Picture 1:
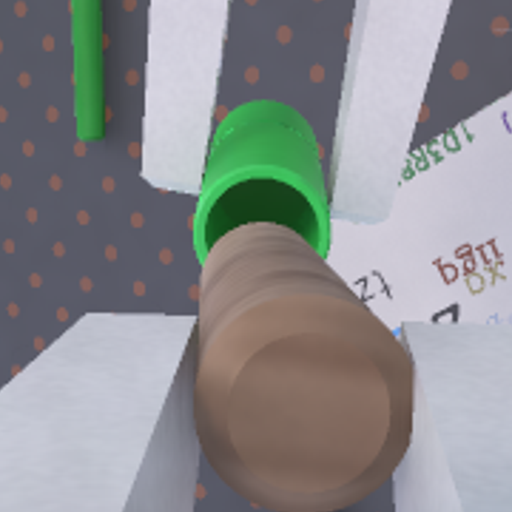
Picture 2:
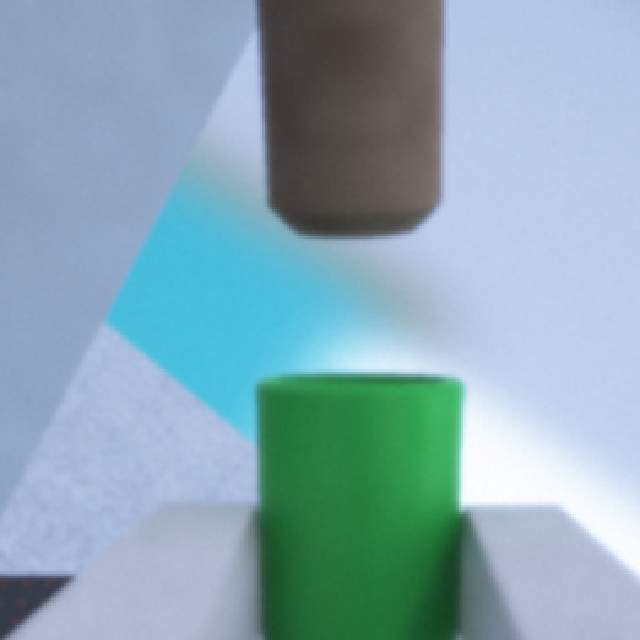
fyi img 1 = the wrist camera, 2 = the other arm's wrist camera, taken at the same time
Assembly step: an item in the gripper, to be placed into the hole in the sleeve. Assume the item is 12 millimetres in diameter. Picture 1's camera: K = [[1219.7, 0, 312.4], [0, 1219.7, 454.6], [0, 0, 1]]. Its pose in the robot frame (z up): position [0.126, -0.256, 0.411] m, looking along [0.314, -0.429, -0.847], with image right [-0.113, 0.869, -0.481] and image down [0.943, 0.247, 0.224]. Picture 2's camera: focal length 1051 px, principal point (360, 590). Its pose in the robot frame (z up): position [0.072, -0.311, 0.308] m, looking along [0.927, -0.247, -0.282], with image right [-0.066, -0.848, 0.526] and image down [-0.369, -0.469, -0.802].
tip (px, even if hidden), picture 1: (261, 282)
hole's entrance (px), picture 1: (262, 235)
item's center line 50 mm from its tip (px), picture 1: (295, 377)
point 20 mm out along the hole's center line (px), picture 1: (260, 291)
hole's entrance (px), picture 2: (360, 378)
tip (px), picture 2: (355, 230)
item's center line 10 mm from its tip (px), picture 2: (352, 68)
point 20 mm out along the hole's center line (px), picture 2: (360, 63)
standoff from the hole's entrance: 10 mm
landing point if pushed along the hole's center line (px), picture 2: (355, 376)
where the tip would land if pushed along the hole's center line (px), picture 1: (262, 255)

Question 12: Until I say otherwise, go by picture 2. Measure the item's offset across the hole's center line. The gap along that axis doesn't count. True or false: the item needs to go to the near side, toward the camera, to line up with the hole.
True

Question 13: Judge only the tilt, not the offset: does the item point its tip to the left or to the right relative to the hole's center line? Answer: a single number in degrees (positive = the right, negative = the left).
+1

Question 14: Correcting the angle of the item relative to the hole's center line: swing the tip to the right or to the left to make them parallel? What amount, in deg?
left, 1°

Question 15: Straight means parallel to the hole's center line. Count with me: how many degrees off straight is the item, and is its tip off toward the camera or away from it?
11 degrees, away from the camera.

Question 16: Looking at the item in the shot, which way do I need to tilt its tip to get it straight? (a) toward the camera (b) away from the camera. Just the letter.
a

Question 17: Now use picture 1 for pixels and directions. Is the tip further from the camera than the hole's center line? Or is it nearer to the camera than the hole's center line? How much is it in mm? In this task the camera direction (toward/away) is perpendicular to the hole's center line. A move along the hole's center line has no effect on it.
further, 2 mm

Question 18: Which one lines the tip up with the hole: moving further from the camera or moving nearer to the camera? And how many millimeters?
nearer, 2 mm
